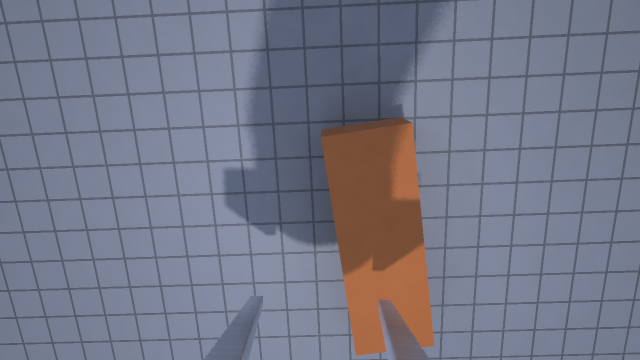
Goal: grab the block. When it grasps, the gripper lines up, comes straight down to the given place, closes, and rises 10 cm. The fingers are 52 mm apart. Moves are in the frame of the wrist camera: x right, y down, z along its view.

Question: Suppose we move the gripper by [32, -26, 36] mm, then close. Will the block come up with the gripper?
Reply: Yes
